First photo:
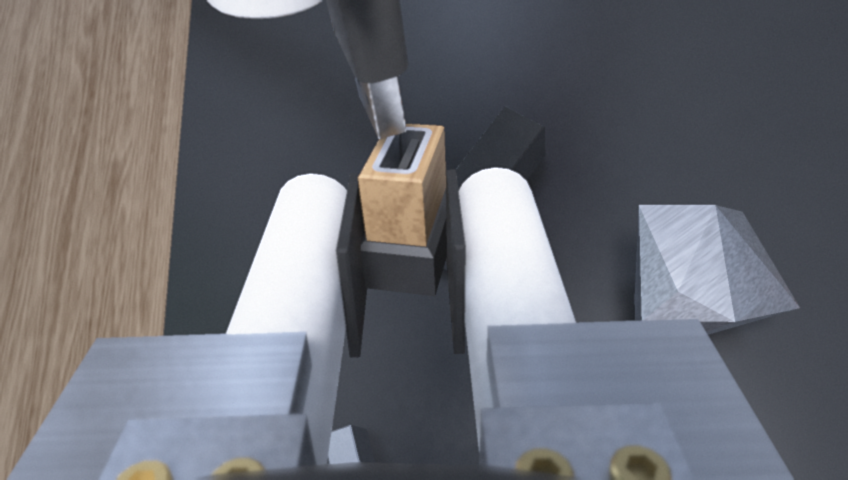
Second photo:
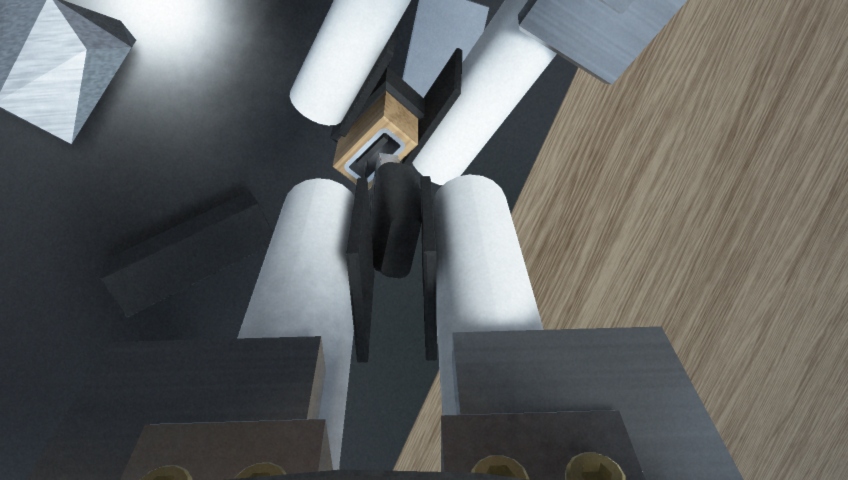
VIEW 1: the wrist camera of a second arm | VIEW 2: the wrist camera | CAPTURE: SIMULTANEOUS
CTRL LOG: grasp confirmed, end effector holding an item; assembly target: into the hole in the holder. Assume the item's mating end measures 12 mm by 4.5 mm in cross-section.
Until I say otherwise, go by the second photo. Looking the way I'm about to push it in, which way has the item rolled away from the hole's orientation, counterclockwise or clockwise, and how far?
Counterclockwise, 30.9°.
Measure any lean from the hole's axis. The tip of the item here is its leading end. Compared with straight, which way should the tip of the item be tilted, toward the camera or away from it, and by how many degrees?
Toward the camera, 9.9°
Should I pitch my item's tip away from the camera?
No.
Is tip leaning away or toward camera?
away
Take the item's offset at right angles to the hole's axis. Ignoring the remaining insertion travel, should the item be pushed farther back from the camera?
No.
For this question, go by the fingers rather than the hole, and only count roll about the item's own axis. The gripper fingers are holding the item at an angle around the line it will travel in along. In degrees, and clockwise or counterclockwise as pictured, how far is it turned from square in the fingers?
13.3 degrees, clockwise
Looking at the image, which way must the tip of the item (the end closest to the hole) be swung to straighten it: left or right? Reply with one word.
right
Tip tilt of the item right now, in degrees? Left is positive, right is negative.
+7.4°
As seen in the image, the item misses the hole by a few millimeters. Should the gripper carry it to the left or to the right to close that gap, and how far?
To the left, 2.5 mm
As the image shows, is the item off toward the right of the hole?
Yes
